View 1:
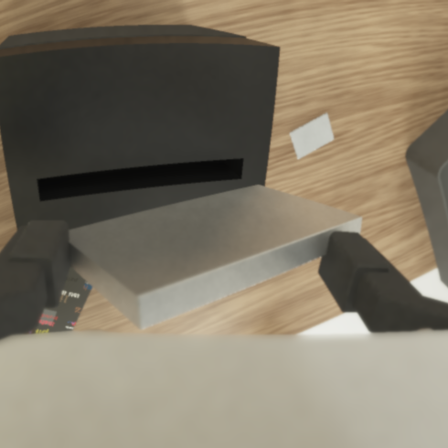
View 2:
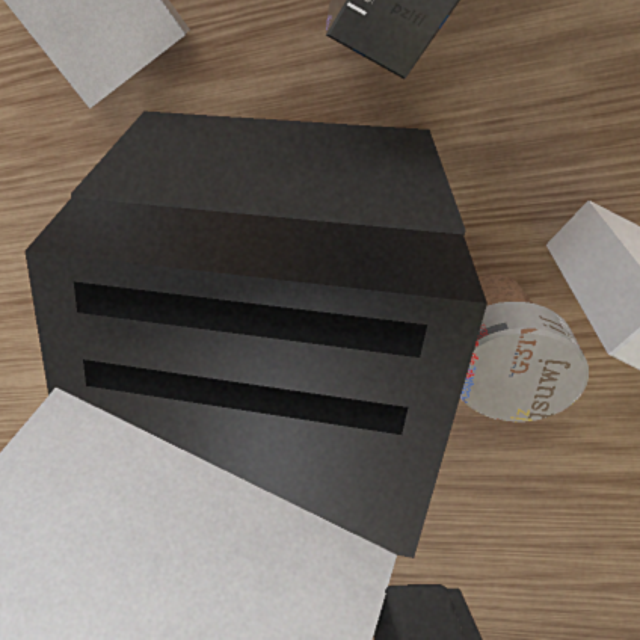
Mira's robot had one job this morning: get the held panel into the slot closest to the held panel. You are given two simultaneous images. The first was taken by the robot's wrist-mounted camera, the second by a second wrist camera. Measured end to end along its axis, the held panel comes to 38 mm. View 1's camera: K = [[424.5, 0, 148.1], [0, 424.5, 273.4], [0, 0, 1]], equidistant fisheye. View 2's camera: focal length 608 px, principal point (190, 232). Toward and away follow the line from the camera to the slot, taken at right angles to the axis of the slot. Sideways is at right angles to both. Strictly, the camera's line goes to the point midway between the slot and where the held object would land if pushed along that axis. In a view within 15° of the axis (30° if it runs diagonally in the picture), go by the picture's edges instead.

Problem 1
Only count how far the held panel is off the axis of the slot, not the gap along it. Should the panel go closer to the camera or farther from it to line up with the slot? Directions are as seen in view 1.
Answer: Closer
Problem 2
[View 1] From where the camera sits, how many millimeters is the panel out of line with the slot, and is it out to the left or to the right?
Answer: 1 mm, to the right
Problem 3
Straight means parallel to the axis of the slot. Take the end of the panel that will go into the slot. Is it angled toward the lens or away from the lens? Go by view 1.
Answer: Away from the lens
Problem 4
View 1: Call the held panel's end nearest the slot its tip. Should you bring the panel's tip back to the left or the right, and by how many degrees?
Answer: The right, 21°
